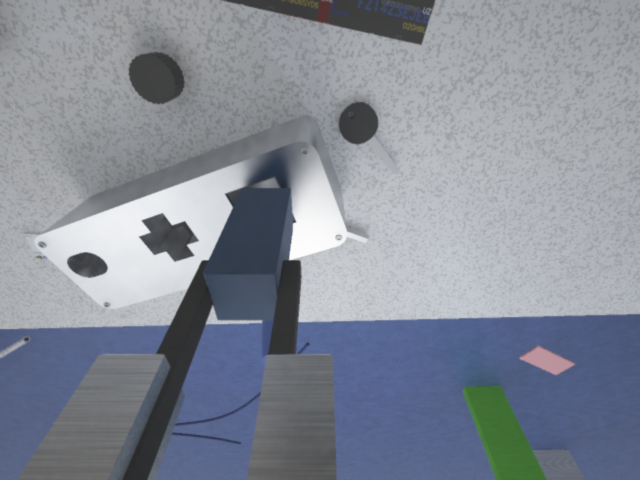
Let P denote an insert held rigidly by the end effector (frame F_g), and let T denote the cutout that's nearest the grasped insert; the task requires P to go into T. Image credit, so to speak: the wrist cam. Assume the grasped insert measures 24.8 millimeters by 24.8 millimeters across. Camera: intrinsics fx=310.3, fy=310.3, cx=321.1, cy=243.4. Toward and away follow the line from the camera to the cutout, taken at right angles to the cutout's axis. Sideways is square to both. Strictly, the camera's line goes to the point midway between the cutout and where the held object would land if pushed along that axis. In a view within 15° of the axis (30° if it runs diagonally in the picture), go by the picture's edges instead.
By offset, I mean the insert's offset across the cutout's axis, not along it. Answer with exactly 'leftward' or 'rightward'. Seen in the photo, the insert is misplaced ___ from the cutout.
rightward
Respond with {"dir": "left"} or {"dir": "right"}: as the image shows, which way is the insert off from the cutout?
{"dir": "right"}
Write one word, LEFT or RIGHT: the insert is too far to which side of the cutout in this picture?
RIGHT
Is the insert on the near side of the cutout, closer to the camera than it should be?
Yes
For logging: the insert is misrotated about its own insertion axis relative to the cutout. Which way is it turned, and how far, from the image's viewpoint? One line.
clockwise 20 degrees
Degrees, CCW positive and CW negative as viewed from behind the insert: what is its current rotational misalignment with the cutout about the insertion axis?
-20°
